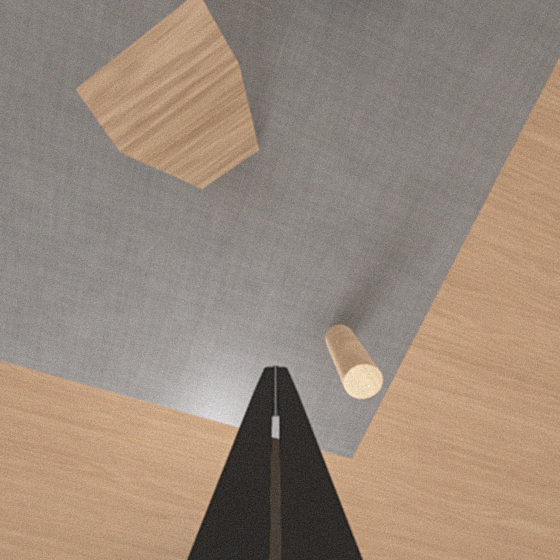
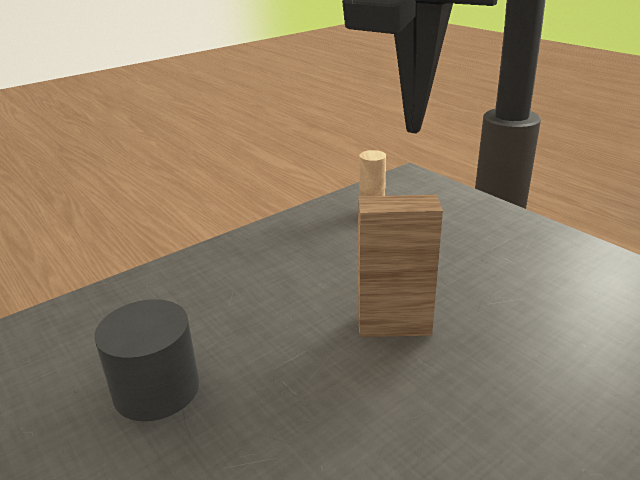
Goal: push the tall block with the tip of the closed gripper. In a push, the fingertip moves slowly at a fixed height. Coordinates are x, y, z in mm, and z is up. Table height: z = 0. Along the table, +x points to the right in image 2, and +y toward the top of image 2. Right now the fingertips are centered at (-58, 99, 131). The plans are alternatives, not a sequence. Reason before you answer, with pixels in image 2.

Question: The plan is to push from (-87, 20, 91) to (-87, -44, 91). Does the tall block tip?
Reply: Center of mass: (396, 268)
Path: (391, 204) to (399, 239)
The push is 91 mm up, and the edge of the base is 14 mm past the center of mass.
Tipping takes table friction over about 0.2, and most tables have more.
Answer: Yes.

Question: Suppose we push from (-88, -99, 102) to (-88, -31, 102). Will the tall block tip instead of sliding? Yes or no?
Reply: Center of mass: (396, 268)
Path: (407, 265) to (397, 221)
The push is 102 mm up, and the edge of the base is 14 mm past the center of mass.
Tipping takes table friction over about 0.1, and most tables have more.
Answer: Yes

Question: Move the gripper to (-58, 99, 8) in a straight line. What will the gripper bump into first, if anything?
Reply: Path of the gripper's tip: (413, 132) to (407, 238)
Height above the table: 131 mm to 8 mm
Nothing is in the way.
Answer: Nothing
